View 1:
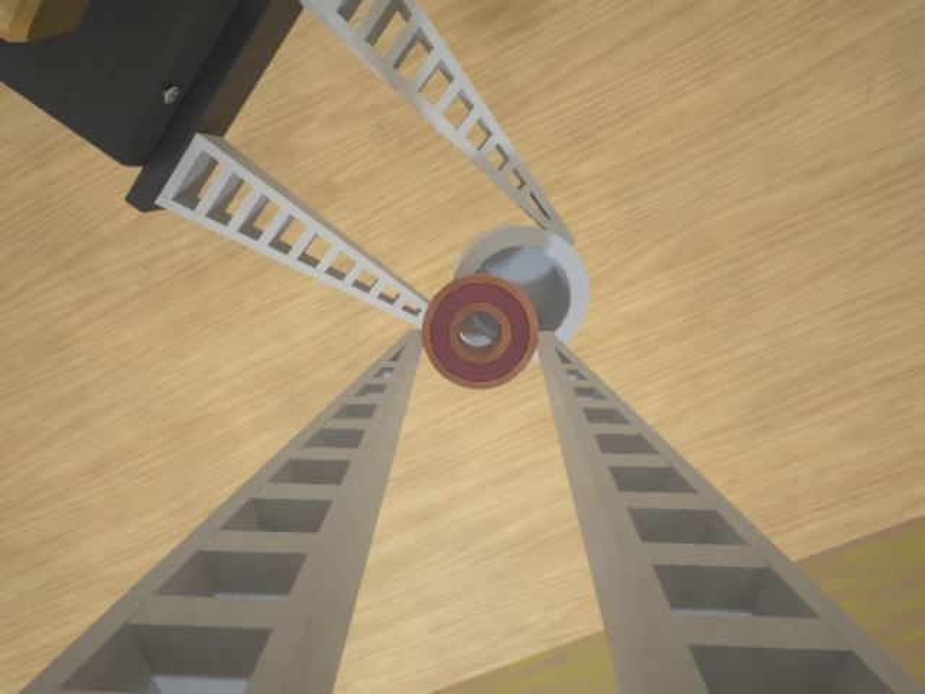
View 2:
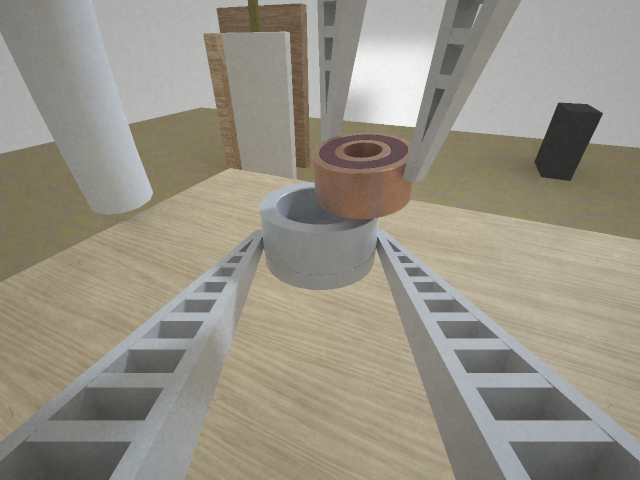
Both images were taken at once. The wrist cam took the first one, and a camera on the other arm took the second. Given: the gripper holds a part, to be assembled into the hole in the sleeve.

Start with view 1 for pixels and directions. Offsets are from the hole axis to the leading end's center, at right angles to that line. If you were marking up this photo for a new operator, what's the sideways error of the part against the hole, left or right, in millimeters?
Left, 14.1 mm

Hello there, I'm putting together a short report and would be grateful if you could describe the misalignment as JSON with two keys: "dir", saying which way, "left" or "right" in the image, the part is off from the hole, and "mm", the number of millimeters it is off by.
{"dir": "left", "mm": 14.1}

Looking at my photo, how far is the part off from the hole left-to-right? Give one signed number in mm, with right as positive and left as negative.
-14.1 mm

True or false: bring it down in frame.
False

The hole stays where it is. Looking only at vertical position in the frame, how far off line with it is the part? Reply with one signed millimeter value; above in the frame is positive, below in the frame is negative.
-7.9 mm

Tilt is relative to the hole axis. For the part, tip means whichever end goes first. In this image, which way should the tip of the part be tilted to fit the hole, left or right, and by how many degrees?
Left, 2 degrees

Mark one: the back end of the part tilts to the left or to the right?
left

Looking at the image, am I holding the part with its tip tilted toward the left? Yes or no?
No

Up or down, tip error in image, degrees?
Down 8°

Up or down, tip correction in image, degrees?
Up 8°

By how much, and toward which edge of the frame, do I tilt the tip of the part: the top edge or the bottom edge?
8° toward the top edge
